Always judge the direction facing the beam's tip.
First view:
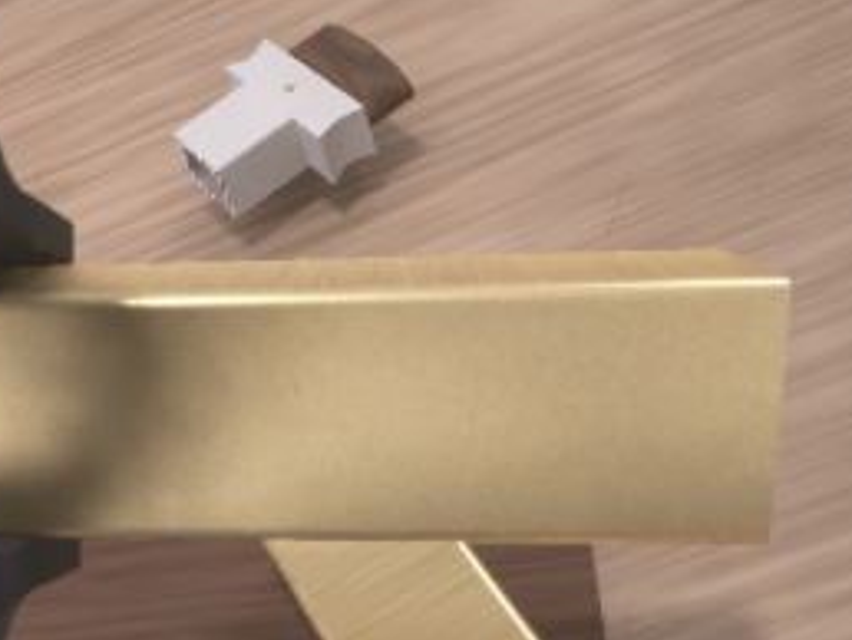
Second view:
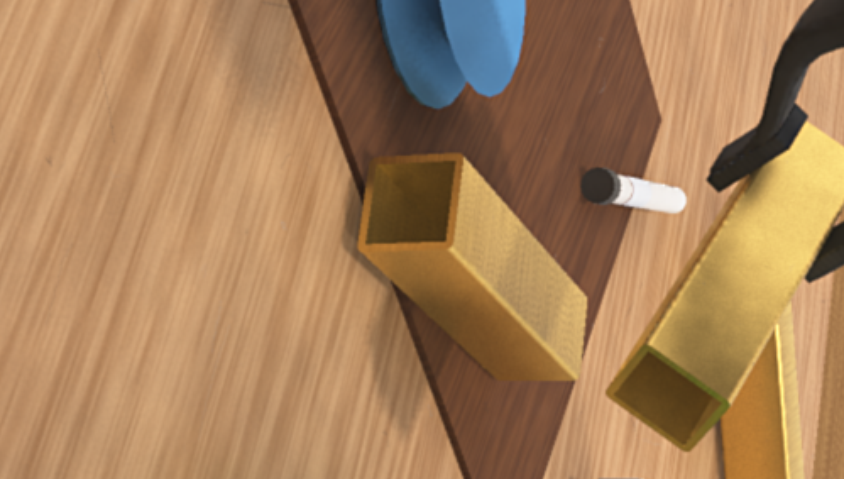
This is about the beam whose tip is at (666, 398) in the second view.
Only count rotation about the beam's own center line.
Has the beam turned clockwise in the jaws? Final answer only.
No

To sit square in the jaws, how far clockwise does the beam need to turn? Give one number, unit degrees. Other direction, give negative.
15
